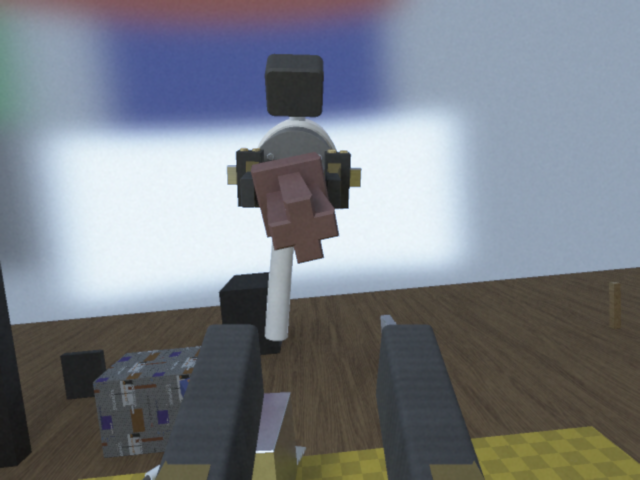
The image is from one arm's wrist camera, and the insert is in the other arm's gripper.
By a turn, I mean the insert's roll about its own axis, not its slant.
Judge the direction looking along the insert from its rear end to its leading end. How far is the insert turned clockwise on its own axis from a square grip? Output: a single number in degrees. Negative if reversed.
12

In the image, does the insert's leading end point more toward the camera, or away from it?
toward

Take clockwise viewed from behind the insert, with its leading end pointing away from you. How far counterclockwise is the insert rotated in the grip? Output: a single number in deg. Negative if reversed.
-12

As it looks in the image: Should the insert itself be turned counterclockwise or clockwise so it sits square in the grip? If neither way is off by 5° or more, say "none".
clockwise
